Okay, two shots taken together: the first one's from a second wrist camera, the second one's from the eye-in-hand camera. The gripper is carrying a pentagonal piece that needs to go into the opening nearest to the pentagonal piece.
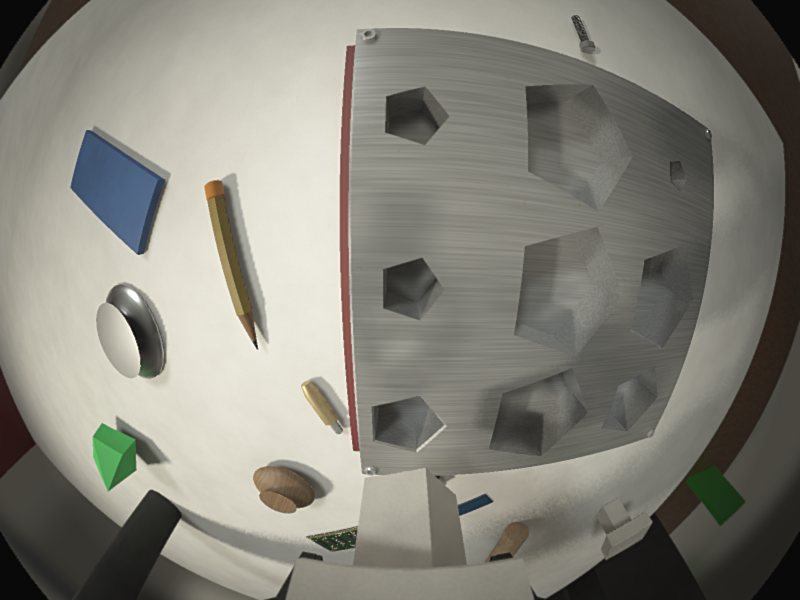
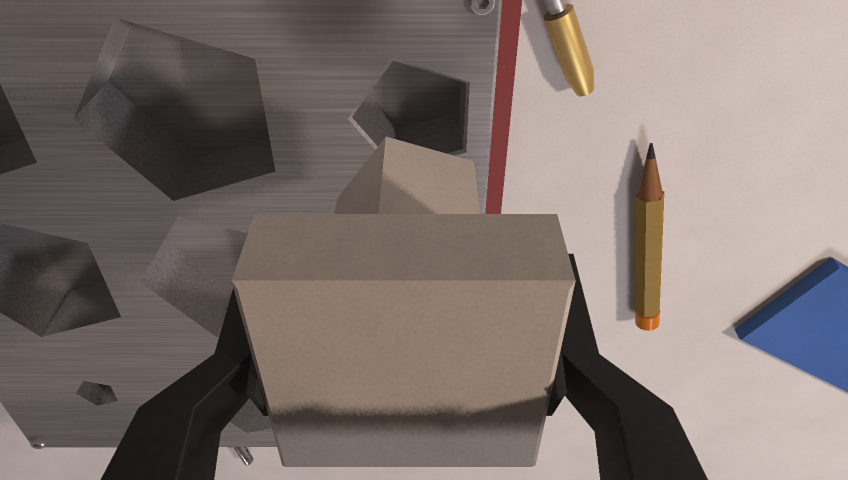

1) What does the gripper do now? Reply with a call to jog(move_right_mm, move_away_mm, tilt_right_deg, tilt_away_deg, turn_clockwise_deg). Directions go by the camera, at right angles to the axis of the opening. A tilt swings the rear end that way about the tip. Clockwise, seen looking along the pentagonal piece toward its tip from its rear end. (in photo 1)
jog(-0.1, -0.2, 0, 0, 0)

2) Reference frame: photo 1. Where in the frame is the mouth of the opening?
(406, 426)

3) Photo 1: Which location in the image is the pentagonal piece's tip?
(406, 493)

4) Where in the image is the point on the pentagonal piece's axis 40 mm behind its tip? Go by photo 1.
(407, 589)

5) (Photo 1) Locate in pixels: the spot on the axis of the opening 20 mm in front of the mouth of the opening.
(406, 455)

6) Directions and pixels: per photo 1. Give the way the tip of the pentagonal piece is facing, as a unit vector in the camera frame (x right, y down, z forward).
[0.01, -0.28, 0.96]

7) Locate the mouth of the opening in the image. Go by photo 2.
(414, 118)

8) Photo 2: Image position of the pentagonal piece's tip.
(411, 195)

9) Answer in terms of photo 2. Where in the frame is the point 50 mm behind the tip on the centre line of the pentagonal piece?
(407, 348)

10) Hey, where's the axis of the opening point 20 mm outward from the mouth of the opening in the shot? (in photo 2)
(413, 153)

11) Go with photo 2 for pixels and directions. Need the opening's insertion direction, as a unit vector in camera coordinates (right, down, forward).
[0.00, -0.64, 0.77]

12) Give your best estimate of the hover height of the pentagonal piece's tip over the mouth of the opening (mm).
40.9 mm

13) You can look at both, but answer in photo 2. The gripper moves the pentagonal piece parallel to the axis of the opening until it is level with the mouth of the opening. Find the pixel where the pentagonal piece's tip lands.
(413, 118)

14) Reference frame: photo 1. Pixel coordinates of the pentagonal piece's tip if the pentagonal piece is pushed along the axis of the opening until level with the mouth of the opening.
(406, 426)
